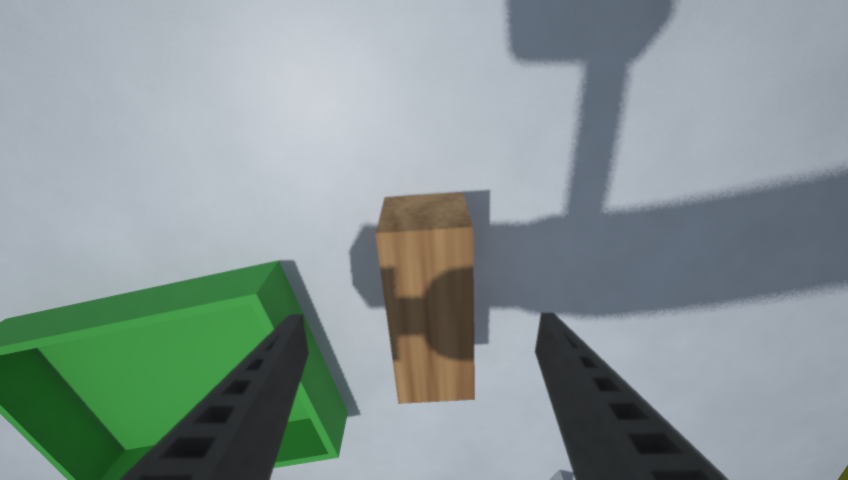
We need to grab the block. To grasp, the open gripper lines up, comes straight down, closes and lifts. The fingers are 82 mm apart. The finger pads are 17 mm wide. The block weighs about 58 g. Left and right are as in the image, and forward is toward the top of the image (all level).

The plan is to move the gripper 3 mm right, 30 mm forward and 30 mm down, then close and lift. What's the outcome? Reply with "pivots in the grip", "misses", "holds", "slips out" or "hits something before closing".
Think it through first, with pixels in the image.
Open fingertips: (322, 222) and (533, 221)
Their height above the table: 17 mm
Way in: clear.
The fingers overlap it by 20 mm from their tips.
Width at the pads: 32 mm
Once gripped, the pads press on it head-on.
Weight: about 58 g
Center of mass: (430, 298), 36 mm horizontally from the middle of where it's gripped
The pads can hold that.
Answer: holds

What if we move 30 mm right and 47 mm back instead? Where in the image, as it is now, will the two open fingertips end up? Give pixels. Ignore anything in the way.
(395, 425) and (596, 424)

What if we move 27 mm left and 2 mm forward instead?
(227, 330) and (461, 328)
